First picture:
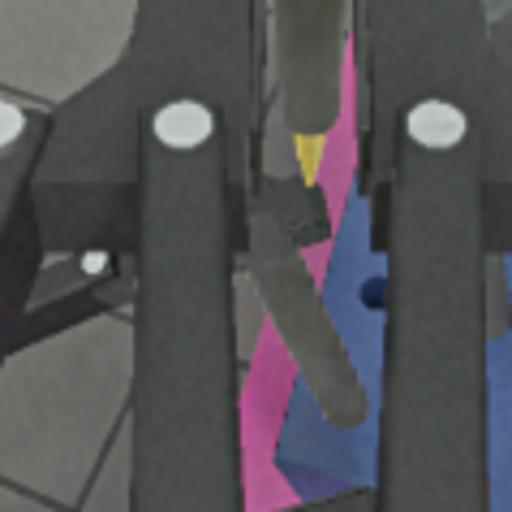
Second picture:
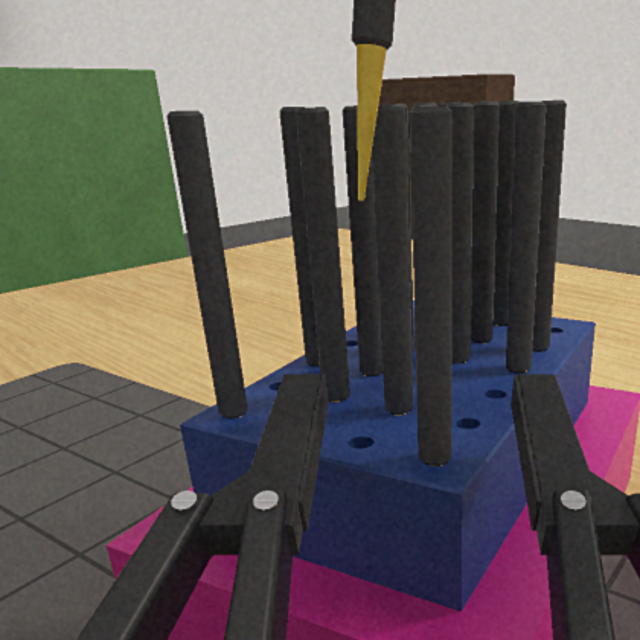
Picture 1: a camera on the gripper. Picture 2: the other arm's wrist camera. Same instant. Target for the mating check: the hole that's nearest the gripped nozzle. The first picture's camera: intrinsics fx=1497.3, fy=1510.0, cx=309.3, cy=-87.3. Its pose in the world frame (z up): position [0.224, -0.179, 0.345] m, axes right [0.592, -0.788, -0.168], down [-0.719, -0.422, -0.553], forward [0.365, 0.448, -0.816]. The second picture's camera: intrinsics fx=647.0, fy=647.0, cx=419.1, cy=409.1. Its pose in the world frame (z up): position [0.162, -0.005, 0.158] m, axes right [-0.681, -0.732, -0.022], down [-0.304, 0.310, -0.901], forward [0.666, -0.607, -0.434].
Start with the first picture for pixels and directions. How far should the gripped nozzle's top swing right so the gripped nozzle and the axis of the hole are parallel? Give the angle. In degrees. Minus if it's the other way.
-7
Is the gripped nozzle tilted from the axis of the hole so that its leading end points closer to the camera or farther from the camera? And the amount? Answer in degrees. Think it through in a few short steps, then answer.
Leading end at [309, 182]
50 mm back along its center line: [309, 47]
If it were straight, that would be at [242, 16]
The difference has a component of 49.7 px closer to the camera
At about 6.99 px/mm, that's 49.7 / 6.99 = 7.1 mm
Its top leans asin(7.1 / 50) = 8° that way, so its leading end points farther from the camera
=> Farther, 8°
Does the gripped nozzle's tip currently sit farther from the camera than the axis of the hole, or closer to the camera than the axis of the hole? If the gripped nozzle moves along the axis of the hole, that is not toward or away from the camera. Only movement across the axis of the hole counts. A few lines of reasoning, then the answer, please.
The first picture: leading end at [309, 182], hole at [377, 293]
The second picture: leading end at [361, 200], hole at [361, 442]
Let g be the gap along the axis, d the offset away from the first picture's camera, and s the offset to the right in the first picture
s ≈ -3.7 mm
In the first picture it looks 18.7 mm out along the axis: 0.36 g + 0.93 d + 0.02 s = 18.7
In the second picture it looks 52.2 mm out along the axis: 0.88 g - 0.02 d + 0.47 s = 52.2
Solving: g = 61.2 mm, d = -3.5 mm
=> Closer
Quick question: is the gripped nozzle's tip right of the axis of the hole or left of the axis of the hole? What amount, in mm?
Left, 3.7 mm
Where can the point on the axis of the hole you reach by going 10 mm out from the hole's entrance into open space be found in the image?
[370, 274]
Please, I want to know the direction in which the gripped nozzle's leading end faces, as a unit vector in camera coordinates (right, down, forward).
[0.00, 0.48, 0.88]
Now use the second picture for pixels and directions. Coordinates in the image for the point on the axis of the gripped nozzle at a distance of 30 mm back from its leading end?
[371, 45]
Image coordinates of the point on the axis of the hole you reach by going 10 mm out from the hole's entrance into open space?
[358, 408]
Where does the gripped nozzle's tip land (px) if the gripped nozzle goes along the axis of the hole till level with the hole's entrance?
[375, 447]
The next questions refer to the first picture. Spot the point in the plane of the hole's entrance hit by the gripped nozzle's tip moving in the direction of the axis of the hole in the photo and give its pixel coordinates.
[365, 318]
